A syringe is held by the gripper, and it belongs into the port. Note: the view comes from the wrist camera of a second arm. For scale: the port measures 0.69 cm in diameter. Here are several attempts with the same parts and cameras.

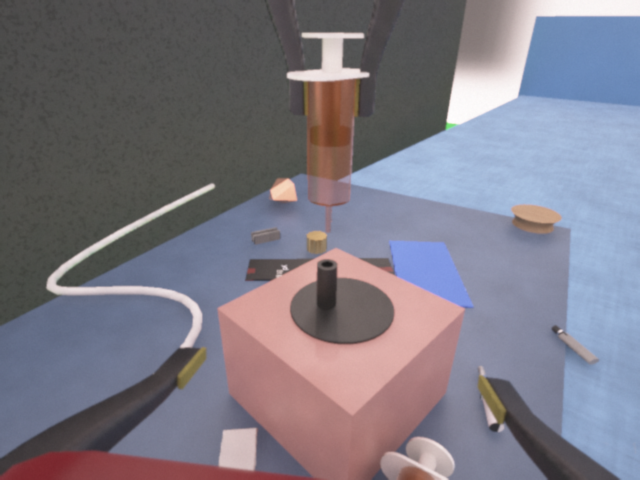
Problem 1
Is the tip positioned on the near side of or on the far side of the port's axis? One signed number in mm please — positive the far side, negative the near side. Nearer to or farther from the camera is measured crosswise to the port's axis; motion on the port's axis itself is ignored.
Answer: 0.0

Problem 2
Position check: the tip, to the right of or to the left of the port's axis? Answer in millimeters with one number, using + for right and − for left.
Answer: 0.0
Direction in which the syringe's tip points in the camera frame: [-0.01, 0.88, 0.47]

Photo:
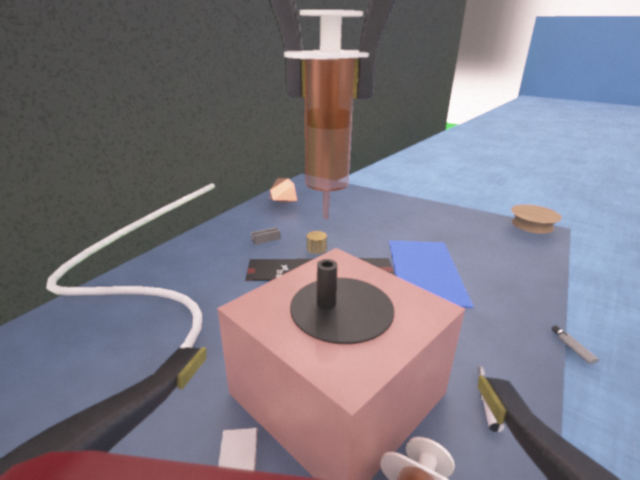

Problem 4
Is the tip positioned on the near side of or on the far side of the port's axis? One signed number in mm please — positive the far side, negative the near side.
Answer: -0.6

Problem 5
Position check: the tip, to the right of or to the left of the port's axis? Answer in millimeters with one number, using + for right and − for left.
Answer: -1.2
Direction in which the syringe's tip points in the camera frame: [-0.02, 0.88, 0.47]

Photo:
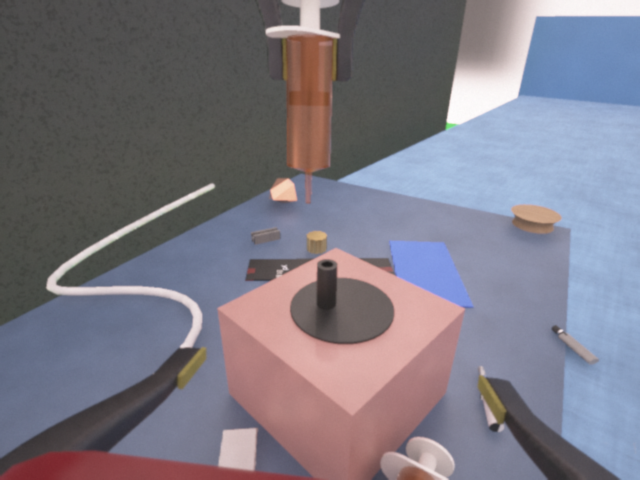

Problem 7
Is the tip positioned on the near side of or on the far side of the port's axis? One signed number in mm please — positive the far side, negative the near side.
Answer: 2.0

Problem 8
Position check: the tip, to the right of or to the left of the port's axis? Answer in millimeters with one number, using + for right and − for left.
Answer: -10.5
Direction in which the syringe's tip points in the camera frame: [-0.02, 0.95, 0.31]

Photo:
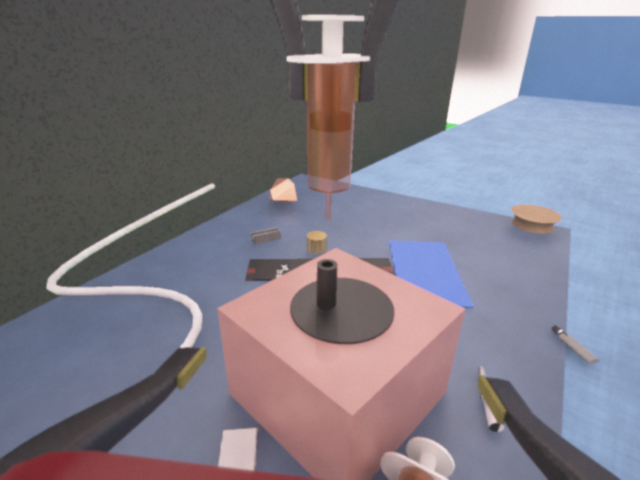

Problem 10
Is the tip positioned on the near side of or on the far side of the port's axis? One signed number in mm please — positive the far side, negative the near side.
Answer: 1.4

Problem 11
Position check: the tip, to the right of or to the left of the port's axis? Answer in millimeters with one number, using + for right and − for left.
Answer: -0.1
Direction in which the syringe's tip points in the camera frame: [-0.01, 0.88, 0.47]

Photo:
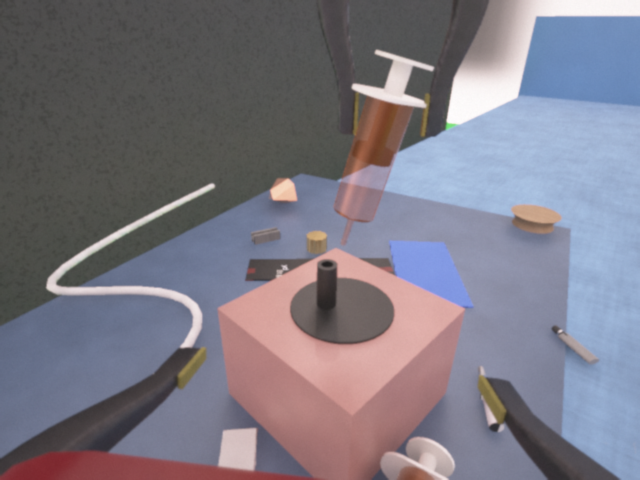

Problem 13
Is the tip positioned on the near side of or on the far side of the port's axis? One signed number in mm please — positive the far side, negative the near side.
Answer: -2.0

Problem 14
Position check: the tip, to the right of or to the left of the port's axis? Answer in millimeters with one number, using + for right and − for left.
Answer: 8.1
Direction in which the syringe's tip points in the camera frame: [-0.26, 0.86, 0.44]

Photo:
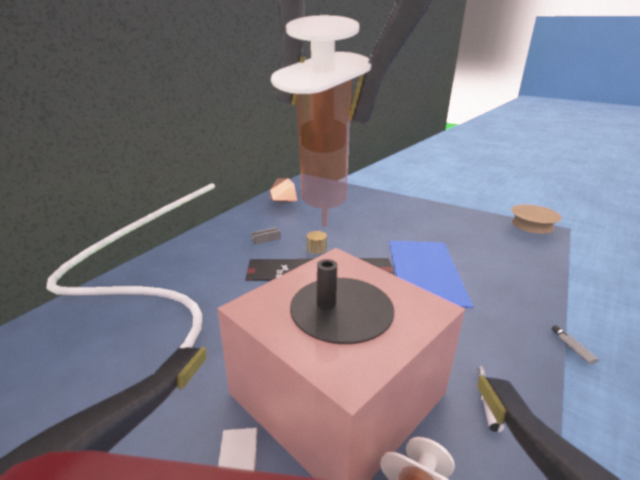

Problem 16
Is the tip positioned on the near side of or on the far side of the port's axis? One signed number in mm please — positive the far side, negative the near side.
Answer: -4.3

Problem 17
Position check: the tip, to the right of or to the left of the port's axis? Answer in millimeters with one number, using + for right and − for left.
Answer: -1.8
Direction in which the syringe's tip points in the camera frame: [0.02, 0.73, 0.68]
